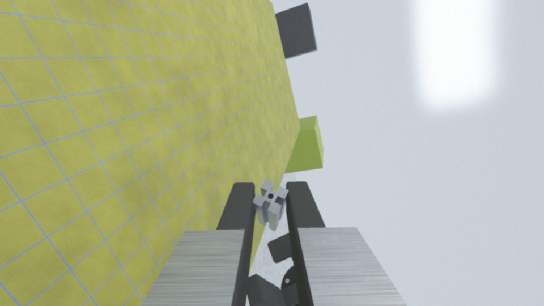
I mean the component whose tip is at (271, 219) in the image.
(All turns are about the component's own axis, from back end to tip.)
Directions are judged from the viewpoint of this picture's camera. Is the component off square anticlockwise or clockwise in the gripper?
Clockwise
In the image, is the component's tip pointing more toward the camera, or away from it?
Away
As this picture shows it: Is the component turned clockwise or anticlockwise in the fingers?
Clockwise
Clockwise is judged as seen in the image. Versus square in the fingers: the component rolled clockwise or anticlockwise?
Clockwise
